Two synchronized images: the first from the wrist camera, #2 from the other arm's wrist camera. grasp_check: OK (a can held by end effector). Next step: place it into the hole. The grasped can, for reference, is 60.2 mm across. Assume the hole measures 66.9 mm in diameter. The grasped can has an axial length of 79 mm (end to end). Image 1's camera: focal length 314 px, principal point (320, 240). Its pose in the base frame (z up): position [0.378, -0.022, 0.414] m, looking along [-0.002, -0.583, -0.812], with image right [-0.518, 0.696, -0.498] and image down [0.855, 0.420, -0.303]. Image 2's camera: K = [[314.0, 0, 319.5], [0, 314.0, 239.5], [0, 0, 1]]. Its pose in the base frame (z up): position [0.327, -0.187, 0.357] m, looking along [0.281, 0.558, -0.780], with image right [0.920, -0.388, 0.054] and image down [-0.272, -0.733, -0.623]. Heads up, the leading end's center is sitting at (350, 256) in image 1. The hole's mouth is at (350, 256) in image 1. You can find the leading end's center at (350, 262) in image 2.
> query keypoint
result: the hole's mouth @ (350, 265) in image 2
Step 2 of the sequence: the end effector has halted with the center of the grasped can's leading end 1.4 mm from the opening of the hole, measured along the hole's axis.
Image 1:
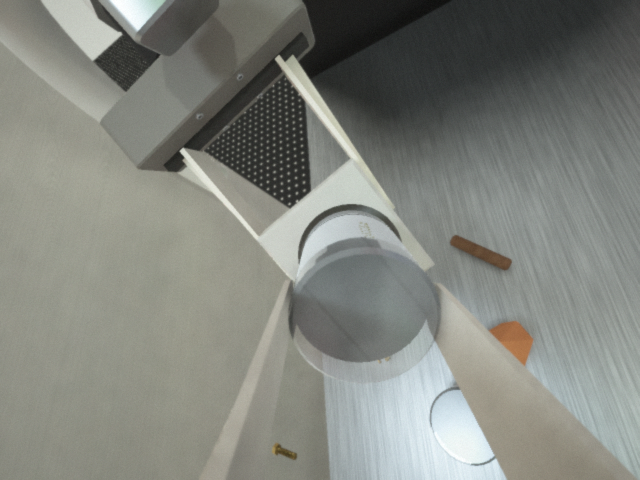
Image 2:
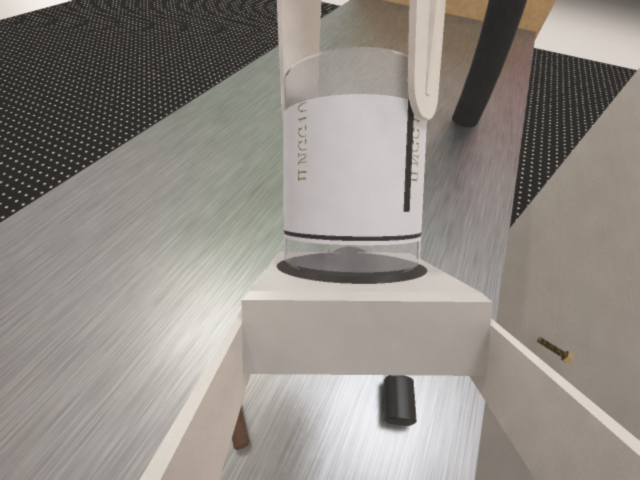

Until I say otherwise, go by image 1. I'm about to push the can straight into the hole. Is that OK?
Yes. It's lined up and straight, so push it straight in.
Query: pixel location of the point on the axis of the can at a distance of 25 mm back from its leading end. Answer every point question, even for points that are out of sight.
(353, 271)
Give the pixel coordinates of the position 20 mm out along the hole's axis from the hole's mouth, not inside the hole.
(352, 267)
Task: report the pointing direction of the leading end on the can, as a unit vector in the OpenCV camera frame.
[0.02, -0.27, 0.96]
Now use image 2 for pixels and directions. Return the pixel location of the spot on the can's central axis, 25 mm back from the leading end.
(351, 206)
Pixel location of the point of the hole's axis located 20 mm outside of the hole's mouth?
(351, 221)
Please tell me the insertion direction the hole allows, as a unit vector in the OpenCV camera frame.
[-0.01, 0.99, 0.12]
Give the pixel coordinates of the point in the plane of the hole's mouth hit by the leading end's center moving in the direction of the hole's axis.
(350, 265)
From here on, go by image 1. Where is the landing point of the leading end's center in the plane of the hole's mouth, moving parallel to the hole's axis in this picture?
(350, 256)
